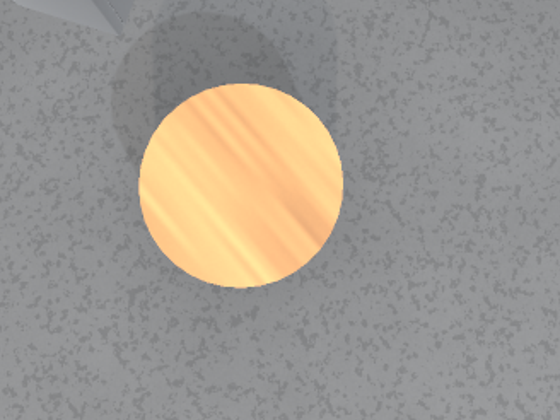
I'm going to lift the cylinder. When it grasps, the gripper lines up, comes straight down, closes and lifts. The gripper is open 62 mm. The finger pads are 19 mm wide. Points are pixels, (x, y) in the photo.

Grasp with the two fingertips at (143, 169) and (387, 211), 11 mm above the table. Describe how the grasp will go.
It's held firmly, and lifts cleanly.
